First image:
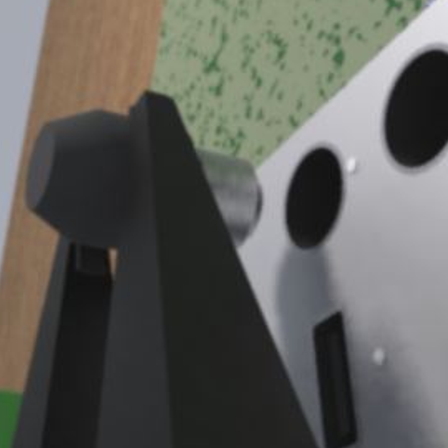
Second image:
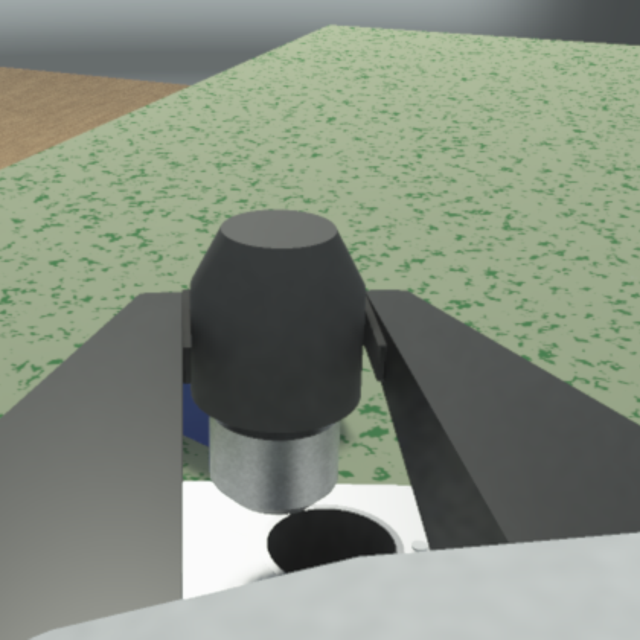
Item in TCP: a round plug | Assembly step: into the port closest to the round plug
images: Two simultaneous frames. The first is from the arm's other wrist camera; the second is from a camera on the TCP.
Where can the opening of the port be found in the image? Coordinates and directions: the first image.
(312, 198)
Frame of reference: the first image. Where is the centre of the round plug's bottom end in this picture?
(245, 209)
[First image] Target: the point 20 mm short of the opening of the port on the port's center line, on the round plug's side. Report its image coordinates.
(200, 172)
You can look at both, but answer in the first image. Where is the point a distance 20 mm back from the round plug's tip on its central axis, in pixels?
(131, 185)
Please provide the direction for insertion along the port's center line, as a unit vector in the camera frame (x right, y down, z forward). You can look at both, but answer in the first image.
[0.90, 0.20, 0.39]
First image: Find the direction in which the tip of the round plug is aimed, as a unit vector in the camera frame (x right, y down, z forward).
[0.90, 0.20, 0.39]
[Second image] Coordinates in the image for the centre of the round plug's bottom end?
(273, 489)
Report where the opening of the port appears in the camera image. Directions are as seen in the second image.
(331, 545)
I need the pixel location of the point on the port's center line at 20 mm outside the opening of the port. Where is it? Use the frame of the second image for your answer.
(336, 405)
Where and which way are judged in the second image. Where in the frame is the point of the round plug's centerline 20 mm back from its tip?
(276, 344)
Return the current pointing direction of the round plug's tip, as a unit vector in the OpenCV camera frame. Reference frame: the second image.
[0.01, 0.94, 0.33]
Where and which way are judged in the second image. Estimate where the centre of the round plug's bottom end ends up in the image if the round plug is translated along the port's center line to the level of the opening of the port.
(272, 544)
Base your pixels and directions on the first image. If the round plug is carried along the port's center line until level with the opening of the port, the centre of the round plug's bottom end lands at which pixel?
(288, 218)
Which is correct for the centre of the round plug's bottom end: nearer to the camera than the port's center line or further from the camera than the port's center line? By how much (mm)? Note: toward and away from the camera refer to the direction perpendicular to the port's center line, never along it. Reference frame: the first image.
Further, 6 mm
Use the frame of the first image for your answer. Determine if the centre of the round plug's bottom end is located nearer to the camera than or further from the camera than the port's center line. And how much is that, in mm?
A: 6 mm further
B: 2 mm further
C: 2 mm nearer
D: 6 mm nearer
A
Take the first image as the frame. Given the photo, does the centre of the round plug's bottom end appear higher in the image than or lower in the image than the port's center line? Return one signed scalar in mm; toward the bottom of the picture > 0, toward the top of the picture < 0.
4
